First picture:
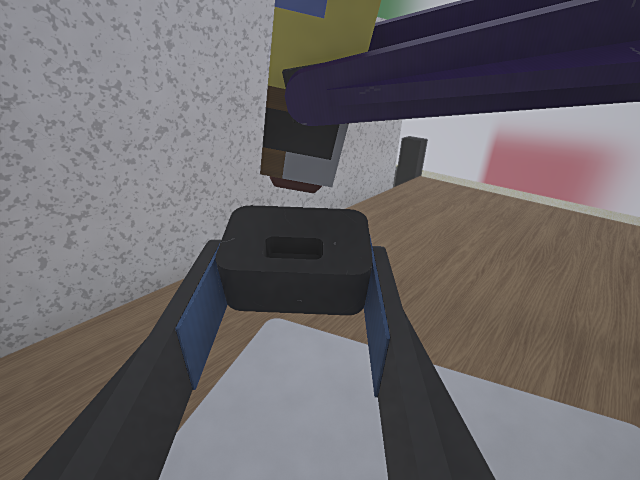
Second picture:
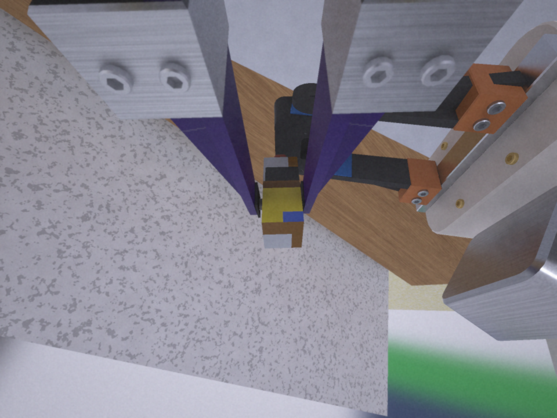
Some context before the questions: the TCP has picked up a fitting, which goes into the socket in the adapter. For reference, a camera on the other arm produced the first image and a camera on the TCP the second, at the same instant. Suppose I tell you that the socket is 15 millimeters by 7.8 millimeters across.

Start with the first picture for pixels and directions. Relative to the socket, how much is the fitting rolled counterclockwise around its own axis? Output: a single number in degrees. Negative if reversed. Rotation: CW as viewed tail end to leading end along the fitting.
+1
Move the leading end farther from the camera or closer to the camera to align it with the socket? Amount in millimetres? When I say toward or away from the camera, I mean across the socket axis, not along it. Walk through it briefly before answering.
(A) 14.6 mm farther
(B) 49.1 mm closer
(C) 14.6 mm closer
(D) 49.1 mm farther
The first picture: leading end at [295, 184], socket at [293, 247]
The second picture: leading end at [280, 163], socket at [308, 149]
Let g be the gap along the axis, d the offset away from the first picture's camera, and s the offset to the right in the first picture
s ≈ 1.0 mm
In the first picture it looks 16.8 mm out along the axis: 0.73 g + 0.69 d - 0.01 s = 16.8
In the second picture it looks -14.5 mm across the axis (right is positive): -1.0 d + 0.07 s = -14.5
Solving: g = 9.3 mm, d = 14.6 mm
So: C
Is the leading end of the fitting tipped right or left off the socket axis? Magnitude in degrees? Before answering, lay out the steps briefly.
Leading end at [295, 184]
30 mm back along its center line: [316, 63]
If it were straight, that would be at [291, 60]
The difference has a component of 24.2 px right
At about 4.85 px/mm, that's 24.2 / 4.85 = 5.0 mm
Its tail end leans asin(5.0 / 30) = 10° that way, so its leading end points left
So: left, 10°
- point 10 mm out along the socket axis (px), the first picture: [292, 216]
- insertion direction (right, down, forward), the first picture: [-0.03, 0.74, 0.67]
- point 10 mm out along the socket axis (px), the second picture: [309, 163]
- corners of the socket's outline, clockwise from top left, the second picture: [301, 138], [317, 138], [313, 159], [299, 159]
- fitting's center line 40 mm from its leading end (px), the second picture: [282, 227]
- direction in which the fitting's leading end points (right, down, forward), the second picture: [-0.02, -0.75, 0.66]
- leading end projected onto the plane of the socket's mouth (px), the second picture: [280, 150]
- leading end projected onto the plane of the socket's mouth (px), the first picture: [296, 212]
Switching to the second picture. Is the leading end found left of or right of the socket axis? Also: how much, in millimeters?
left, 14.6 mm
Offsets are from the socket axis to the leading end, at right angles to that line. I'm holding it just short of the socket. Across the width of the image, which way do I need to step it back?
To the right.
